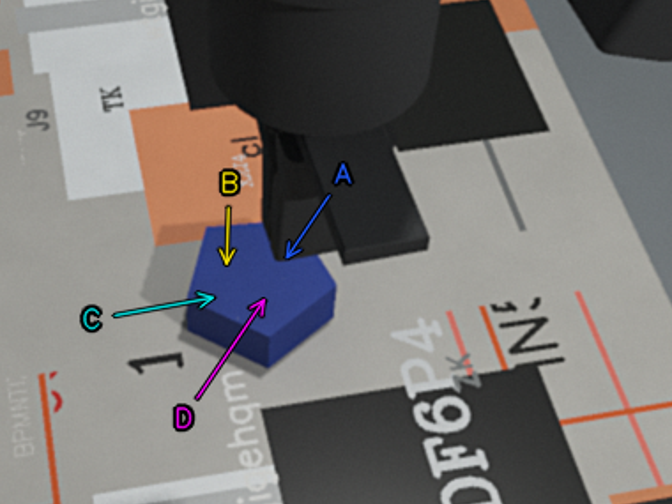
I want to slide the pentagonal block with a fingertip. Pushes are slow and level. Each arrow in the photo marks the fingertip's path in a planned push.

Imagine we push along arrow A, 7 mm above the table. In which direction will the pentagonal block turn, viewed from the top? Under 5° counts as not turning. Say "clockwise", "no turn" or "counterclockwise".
no turn
